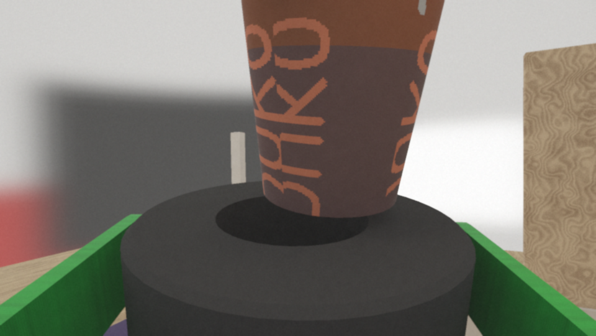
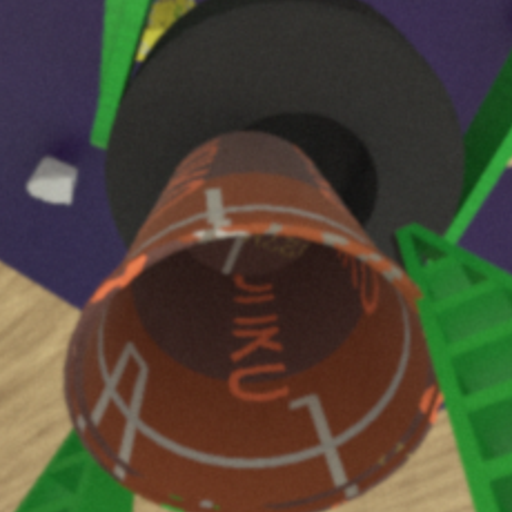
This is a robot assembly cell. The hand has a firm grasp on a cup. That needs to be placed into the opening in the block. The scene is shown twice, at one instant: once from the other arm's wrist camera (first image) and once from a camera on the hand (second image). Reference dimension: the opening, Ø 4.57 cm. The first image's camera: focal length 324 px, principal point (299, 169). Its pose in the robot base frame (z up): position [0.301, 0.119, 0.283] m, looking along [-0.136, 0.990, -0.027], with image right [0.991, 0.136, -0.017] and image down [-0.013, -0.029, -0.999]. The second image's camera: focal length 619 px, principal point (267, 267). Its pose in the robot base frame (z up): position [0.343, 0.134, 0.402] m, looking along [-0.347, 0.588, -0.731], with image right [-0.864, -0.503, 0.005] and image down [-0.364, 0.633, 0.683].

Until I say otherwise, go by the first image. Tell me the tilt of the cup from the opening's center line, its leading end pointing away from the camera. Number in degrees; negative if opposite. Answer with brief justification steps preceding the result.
Leading end at (328, 191)
50 mm back along its center line: (338, 19)
If it were straight, that would be at (335, 22)
The difference has a component of 3.7 px closer to the camera
At about 0.95 px/mm, that's 3.7 / 0.95 = 3.9 mm
Its back end leans asin(3.9 / 50) = 4° that way, so its leading end points farther from the camera
Answer: 4
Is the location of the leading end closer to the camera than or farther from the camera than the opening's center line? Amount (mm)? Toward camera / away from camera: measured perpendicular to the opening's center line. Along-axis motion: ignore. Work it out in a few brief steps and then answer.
The first image: leading end at (328, 191), opening at (292, 214)
The second image: leading end at (246, 208), opening at (293, 194)
Let g be the gap along the axis, d the offset away from the first image's camera, and s the offset to the right in the first image
s ≈ 11.1 mm
In the first image it looks 7.6 mm out along the axis: 0.95 g + 0.32 d - 0.02 s = 7.6
In the second image it looks 1.9 mm out along the axis: 0.46 g + 0.74 d - 0.49 s = 1.9
Solving: g = 6.2 mm, d = 6.1 mm
Answer: Farther, 6.1 mm
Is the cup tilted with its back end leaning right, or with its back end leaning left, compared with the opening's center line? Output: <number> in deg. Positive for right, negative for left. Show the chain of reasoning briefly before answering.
Leading end at (328, 191)
50 mm back along its center line: (338, 19)
If it were straight, that would be at (335, 22)
The difference has a component of 2.0 px right
At about 3.55 px/mm, that's 2.0 / 3.55 = 0.6 mm
Its back end leans asin(0.6 / 50) = 1° that way, so its leading end points left
Answer: 1
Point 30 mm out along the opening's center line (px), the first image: (294, 114)
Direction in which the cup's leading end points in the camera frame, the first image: [-0.03, 0.96, 0.27]
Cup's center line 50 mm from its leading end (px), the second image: (253, 314)
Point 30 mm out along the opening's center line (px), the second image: (302, 253)
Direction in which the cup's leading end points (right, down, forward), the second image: [-0.05, -0.49, 0.87]
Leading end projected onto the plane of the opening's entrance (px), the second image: (246, 197)
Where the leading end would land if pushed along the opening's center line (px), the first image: (328, 209)
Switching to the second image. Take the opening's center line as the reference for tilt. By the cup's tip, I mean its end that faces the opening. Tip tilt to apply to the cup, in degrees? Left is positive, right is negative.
-2°
